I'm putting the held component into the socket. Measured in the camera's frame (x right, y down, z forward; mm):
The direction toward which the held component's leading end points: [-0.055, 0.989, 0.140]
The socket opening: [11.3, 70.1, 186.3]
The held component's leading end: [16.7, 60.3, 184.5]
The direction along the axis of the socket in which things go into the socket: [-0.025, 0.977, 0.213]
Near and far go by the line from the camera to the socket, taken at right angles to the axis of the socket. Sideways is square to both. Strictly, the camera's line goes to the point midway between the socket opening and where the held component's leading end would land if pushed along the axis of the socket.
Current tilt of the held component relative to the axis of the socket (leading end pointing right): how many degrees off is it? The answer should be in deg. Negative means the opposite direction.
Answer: -1.2
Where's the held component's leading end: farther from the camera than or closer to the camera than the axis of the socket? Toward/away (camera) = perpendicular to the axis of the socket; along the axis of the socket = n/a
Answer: Farther
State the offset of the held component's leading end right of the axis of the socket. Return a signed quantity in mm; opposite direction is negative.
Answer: +5
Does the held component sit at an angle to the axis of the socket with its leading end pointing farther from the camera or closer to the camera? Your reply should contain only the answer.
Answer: Closer
